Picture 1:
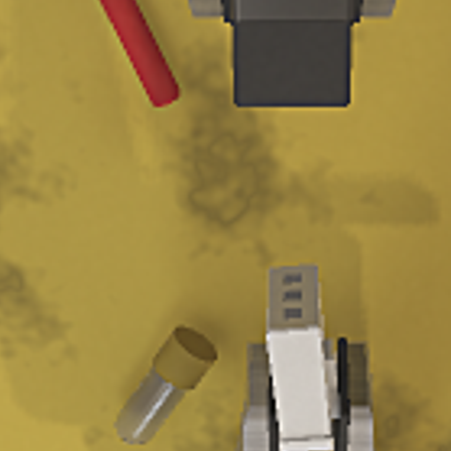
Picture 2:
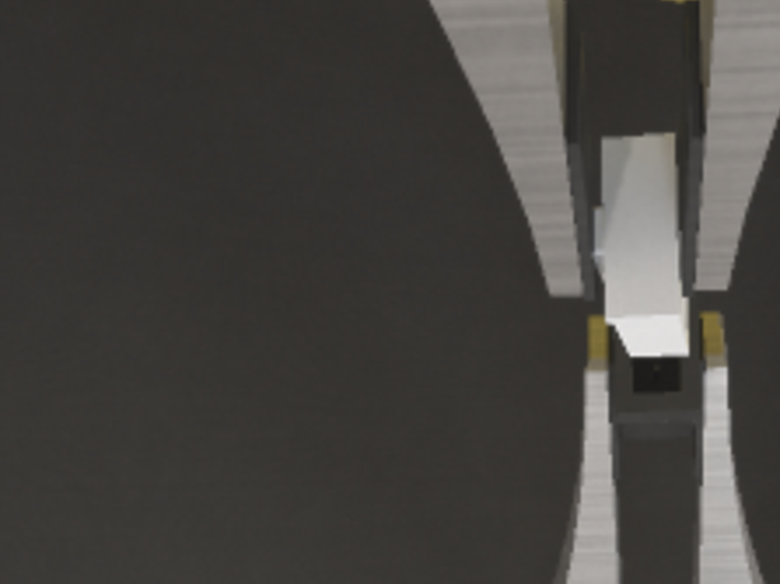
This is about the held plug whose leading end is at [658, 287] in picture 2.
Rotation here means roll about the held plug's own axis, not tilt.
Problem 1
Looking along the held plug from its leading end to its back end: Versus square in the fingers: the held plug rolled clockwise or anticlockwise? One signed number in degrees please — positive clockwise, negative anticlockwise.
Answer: 0
